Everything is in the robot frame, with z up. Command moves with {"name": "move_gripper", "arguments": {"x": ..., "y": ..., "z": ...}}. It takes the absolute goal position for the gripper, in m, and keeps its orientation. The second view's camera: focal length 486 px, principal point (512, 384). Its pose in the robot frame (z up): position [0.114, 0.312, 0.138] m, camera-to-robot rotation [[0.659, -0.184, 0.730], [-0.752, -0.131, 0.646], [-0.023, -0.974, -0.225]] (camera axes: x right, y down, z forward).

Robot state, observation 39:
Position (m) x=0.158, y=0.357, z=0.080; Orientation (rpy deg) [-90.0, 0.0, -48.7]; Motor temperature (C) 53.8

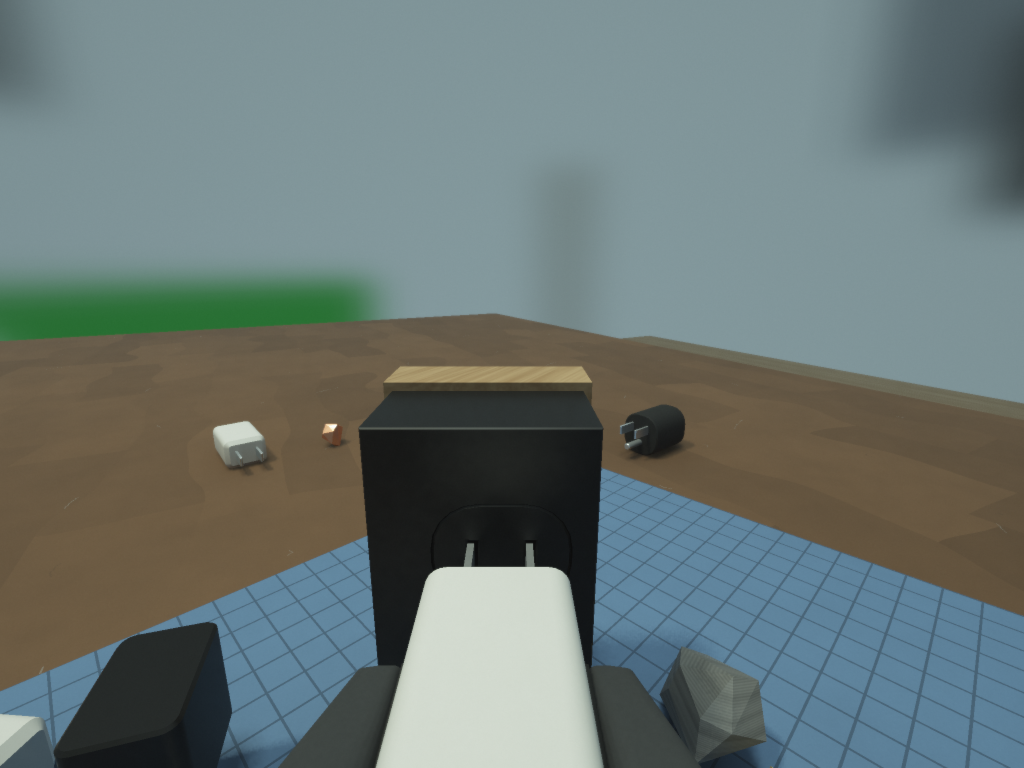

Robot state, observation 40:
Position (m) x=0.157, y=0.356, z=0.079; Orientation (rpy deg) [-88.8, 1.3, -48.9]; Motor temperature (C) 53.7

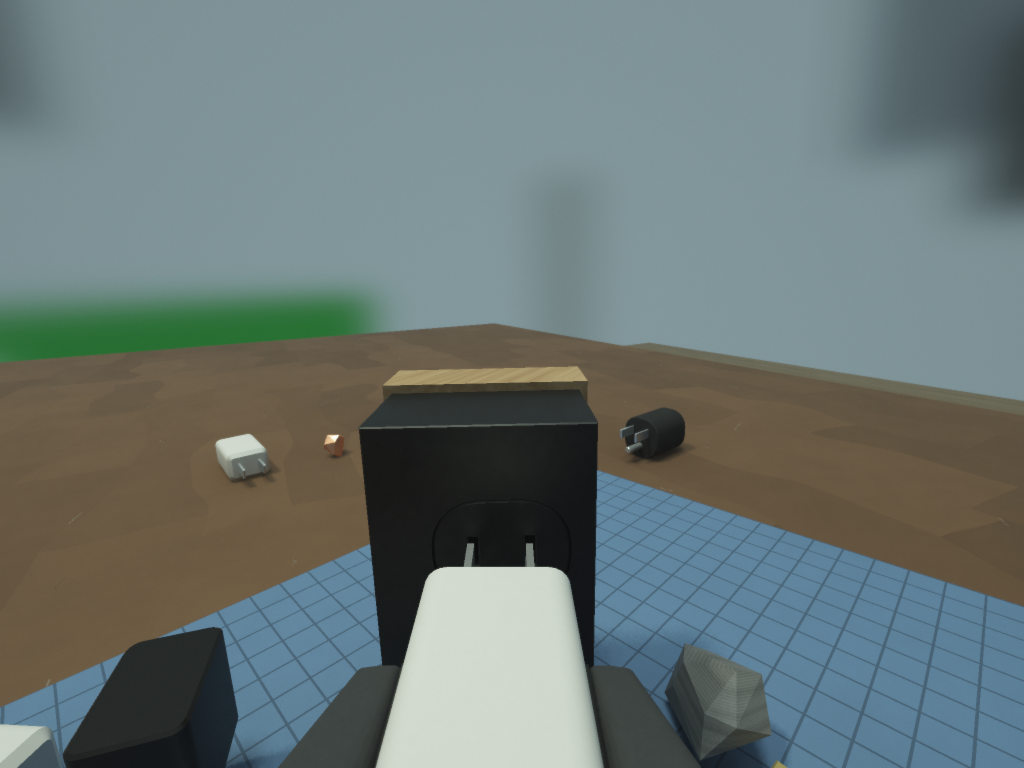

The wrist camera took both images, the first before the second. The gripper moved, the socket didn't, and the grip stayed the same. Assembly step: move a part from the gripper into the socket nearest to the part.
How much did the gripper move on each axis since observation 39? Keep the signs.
x=-0.001, y=-0.001, z=-0.001

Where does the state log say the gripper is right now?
x=0.157, y=0.356, z=0.079

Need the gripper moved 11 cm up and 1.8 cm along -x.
{"name": "move_gripper", "arguments": {"x": 0.139, "y": 0.356, "z": 0.189}}
